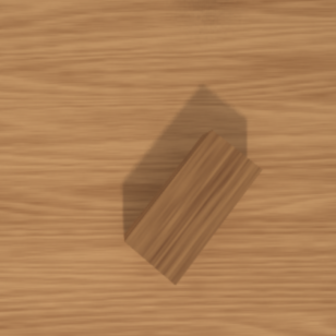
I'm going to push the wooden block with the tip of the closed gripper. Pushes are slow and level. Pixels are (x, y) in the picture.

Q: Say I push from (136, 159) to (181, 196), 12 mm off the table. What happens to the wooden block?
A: It slides along with almost no turn.
